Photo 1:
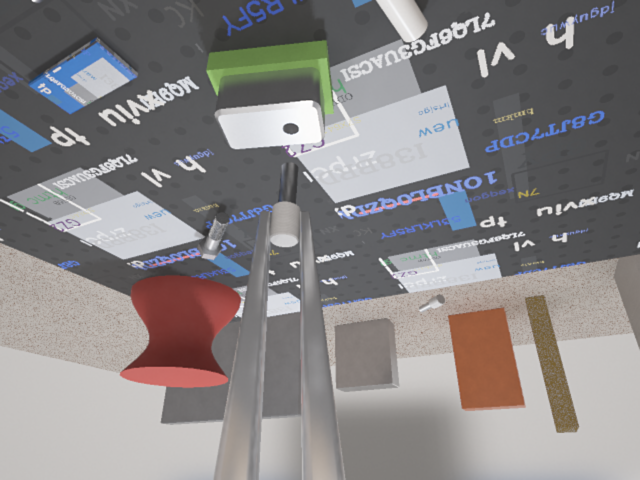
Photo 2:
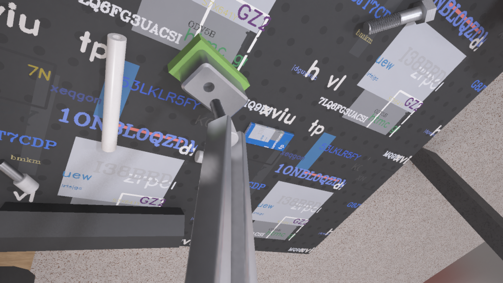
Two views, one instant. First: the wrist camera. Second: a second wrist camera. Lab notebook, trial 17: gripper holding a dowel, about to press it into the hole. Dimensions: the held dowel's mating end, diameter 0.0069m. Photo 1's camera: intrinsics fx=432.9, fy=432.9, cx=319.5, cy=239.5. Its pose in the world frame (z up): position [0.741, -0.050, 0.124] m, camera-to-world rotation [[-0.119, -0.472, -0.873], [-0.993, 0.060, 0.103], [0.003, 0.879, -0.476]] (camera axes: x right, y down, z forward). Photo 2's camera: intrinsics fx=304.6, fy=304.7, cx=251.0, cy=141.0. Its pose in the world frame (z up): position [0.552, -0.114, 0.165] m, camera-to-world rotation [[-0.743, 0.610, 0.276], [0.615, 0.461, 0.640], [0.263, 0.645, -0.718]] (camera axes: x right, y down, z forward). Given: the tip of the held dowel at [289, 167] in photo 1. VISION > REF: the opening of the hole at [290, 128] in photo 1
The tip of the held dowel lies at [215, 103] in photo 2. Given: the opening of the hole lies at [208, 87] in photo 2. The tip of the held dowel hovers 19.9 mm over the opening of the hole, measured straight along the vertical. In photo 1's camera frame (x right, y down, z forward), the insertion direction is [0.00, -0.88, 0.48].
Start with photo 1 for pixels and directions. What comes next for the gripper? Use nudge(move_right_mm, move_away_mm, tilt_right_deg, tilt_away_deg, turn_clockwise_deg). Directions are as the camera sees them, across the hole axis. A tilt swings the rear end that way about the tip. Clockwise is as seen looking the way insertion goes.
nudge(-0.2, -0.9, 2, -1, 0)
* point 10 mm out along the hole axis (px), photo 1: [290, 147]
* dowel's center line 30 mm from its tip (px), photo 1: [284, 233]
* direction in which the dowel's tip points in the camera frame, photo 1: [0.03, -0.88, 0.47]
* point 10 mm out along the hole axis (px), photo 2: [211, 95]
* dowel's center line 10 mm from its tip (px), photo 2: [219, 113]
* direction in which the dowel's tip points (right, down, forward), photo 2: [-0.29, -0.66, 0.69]
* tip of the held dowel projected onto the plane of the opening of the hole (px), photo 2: [209, 86]
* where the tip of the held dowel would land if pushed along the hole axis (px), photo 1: [291, 130]

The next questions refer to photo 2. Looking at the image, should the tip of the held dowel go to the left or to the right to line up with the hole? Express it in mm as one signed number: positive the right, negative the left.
-0.8
